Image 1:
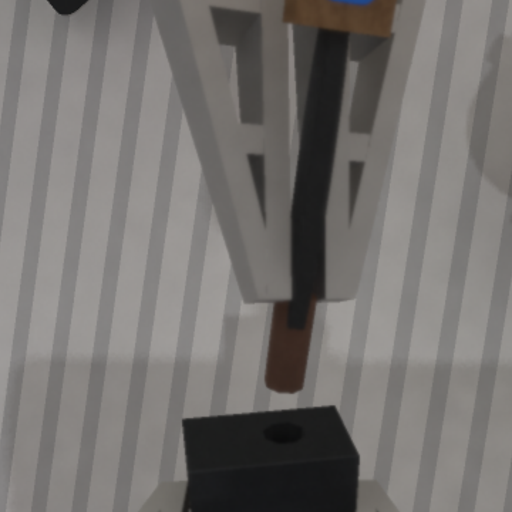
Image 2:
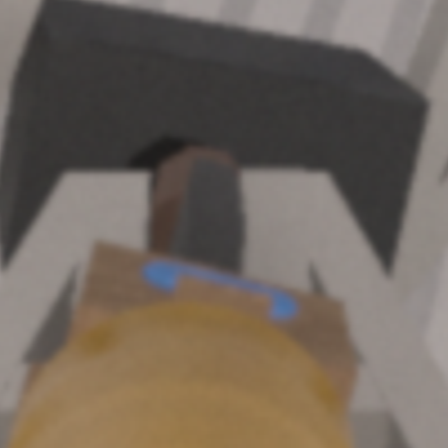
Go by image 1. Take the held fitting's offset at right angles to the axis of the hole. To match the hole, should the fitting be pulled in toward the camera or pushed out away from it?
Pushed out
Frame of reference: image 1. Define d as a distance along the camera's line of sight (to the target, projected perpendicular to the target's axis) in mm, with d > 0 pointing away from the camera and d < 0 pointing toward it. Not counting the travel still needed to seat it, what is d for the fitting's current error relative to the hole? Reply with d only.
-1.4
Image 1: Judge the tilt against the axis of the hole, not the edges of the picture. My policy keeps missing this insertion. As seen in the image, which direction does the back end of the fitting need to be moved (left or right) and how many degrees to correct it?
Left, 7.8 degrees
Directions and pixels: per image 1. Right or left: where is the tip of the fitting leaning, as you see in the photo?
left
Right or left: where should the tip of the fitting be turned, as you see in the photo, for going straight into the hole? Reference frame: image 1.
right
